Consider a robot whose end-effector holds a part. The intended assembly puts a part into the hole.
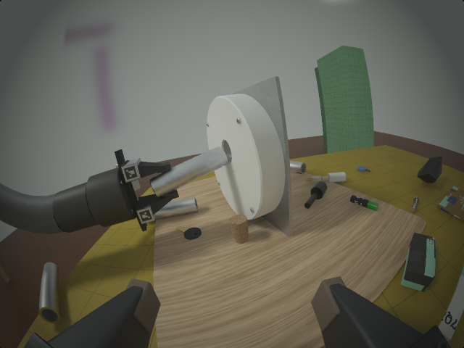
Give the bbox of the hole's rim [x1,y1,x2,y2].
[222, 141, 231, 162]
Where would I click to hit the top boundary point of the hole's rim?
(223, 141)
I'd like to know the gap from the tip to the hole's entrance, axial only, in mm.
4.0 mm
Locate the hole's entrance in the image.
(226, 151)
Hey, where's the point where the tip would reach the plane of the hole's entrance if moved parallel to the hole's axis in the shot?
(225, 154)
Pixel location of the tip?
(222, 155)
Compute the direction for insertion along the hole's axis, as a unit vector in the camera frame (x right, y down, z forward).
[0.90, -0.27, 0.33]
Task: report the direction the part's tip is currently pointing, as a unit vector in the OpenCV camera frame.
[0.85, -0.43, 0.30]
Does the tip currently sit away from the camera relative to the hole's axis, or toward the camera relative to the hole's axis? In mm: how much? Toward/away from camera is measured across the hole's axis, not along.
Hard to tell from this view: somewhere between 5.0 mm toward and 11.0 mm away. A closer look or another angle would help.
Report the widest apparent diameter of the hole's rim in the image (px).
22 px
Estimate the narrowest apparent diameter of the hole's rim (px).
7 px
